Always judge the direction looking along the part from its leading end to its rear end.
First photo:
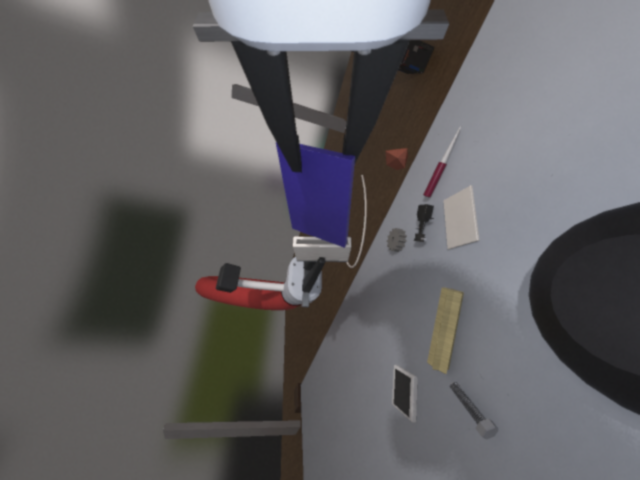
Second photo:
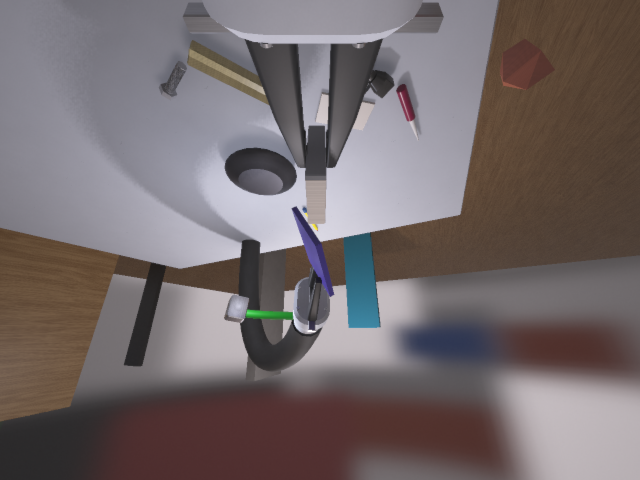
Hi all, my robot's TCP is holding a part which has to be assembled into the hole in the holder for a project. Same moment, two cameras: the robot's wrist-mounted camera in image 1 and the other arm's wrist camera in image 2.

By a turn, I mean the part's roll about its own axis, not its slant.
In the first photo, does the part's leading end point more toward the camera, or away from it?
Away

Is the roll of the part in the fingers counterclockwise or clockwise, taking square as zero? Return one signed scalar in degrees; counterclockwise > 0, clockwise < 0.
26
